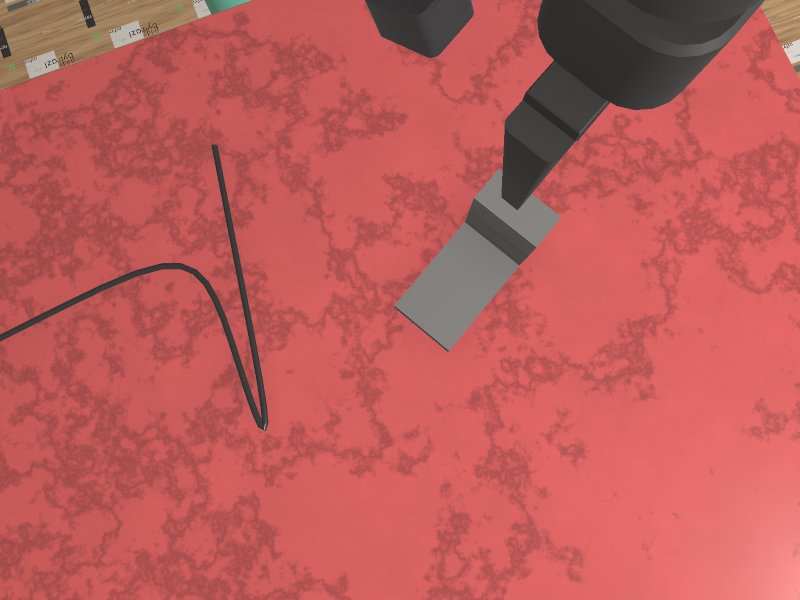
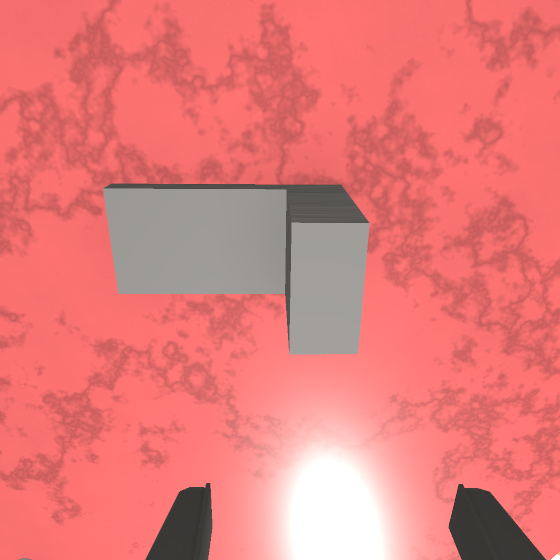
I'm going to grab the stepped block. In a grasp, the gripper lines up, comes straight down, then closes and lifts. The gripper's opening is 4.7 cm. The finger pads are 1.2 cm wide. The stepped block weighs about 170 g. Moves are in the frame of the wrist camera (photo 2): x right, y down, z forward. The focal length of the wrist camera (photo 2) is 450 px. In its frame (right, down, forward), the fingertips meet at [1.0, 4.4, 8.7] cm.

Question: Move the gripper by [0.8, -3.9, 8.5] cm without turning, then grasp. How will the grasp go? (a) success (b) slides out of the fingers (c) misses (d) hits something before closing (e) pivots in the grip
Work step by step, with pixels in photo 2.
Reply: Open fingertips: [265, 292] and [388, 294]
Their height above the table: 7.9 cm
Way in: clear.
Between the pads: nothing. They close 0.6 cm short of it.
Answer: c
